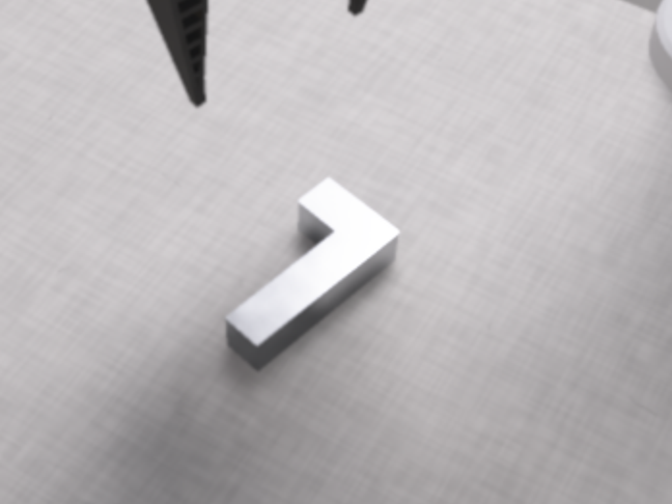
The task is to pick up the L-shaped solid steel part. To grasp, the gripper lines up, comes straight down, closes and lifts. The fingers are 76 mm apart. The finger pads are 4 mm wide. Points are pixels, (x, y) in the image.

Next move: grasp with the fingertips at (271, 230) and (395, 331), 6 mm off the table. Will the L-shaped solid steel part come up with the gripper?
Yes
